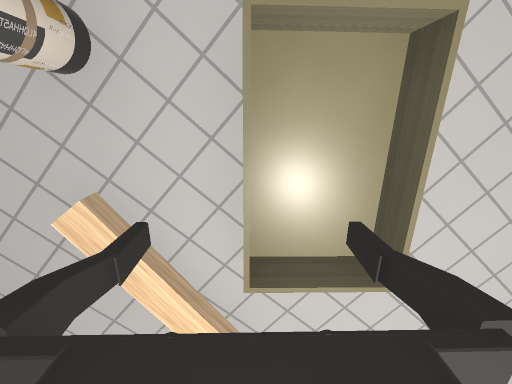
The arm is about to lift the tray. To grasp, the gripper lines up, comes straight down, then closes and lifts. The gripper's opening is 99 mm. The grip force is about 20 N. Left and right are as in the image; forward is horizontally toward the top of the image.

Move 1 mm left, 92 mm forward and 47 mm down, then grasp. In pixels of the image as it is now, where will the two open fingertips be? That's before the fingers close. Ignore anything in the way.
[158, 46] and [334, 49]

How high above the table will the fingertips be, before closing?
20 mm

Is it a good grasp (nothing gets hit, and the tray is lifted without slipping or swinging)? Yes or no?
Yes
